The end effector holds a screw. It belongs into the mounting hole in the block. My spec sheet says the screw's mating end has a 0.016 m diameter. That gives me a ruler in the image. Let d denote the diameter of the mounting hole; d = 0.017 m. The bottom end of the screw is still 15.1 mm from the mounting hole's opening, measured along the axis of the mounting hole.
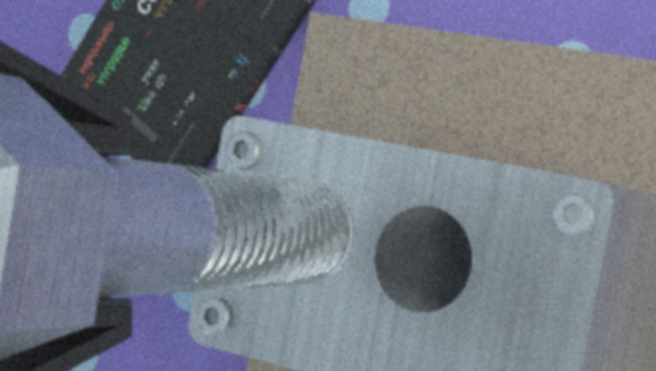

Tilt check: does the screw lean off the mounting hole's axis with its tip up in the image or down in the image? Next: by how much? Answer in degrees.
up, 1°
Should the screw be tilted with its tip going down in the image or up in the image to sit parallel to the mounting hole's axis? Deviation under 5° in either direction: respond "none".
none
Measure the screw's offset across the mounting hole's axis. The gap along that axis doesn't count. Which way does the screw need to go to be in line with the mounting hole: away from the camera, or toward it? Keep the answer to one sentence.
It needs to go toward the camera.
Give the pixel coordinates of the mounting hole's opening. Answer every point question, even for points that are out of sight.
(422, 259)
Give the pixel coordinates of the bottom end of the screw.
(308, 231)
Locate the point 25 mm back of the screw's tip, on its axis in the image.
(226, 229)
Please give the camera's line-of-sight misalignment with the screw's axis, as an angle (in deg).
25°
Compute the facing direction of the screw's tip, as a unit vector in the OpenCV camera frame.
[0.30, 0.00, 0.95]
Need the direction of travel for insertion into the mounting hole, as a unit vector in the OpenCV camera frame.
[0.39, 0.02, 0.92]
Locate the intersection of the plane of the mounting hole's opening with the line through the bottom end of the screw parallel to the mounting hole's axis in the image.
(356, 234)
